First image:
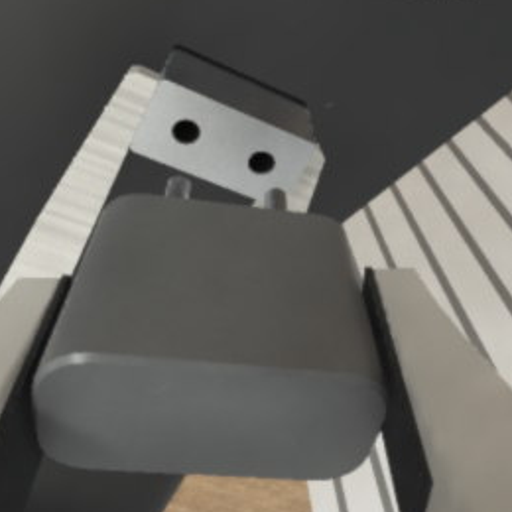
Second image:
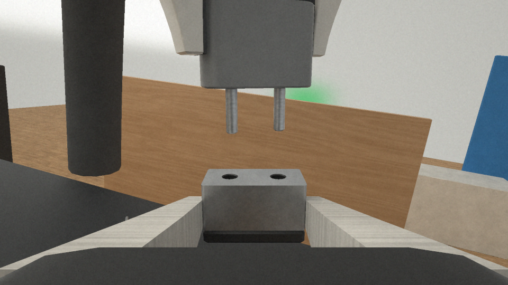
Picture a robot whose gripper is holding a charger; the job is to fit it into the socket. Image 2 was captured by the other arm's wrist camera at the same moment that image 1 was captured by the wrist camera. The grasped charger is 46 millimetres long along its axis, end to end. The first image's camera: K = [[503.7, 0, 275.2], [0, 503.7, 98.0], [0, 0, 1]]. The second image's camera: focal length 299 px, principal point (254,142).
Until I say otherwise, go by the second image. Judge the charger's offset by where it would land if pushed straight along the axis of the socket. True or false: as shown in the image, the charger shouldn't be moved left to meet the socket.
False
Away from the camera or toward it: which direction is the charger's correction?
Toward the camera.
